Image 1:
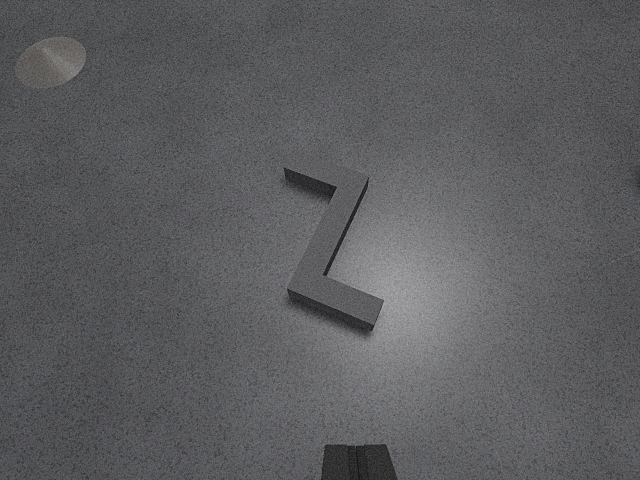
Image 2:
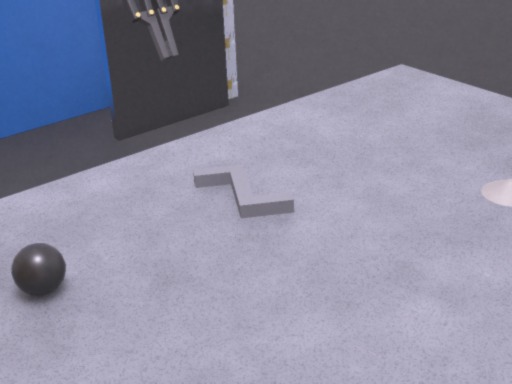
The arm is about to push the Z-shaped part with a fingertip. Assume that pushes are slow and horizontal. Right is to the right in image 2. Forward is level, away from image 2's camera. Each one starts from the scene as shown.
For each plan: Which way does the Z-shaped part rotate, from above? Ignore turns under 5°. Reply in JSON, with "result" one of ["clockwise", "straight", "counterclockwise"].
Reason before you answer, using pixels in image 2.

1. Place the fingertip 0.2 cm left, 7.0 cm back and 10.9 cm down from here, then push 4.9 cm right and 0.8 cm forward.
Center of mass: (241, 190)
Path: (170, 182) to (218, 177)
Looking along the push, its line passes 3.9 cm left of the center of mass.
Pushing on the left turns it clockwise.
Answer: {"result": "clockwise"}

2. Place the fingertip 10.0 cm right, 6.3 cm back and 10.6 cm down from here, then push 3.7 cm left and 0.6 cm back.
Center of mass: (241, 190)
Path: (269, 172) to (233, 176)
Looking along the push, its line passes 3.0 cm right of the center of mass.
Pushing on the right turns it counterclockwise.
Answer: {"result": "counterclockwise"}

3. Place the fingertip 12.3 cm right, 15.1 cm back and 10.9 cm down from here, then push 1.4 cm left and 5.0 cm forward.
Center of mass: (241, 190)
Path: (296, 217) to (279, 192)
Looking along the push, its line passes 3.5 cm right of the center of mass.
Pushing on the right turns it counterclockwise.
Answer: {"result": "counterclockwise"}

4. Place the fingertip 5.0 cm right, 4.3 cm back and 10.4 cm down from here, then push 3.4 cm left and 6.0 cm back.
Center of mass: (241, 190)
Path: (222, 164) to (185, 193)
Looking along the push, its line passes 4.5 cm right of the center of mass.
Pushing on the right turns it counterclockwise.
Answer: {"result": "counterclockwise"}

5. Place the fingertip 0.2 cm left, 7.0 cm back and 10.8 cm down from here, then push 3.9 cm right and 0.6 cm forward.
Center of mass: (241, 190)
Path: (170, 181) to (209, 177)
Looking along the push, its line passes 3.9 cm left of the center of mass.
Pushing on the left turns it clockwise.
Answer: {"result": "clockwise"}

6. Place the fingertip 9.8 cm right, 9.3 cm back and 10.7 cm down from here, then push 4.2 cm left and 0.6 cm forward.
Center of mass: (241, 190)
Path: (268, 187) to (226, 186)
Looking along the push, its line passes 0.8 cm right of the center of mass.
Pushing on the right turns it counterclockwise.
Answer: {"result": "counterclockwise"}
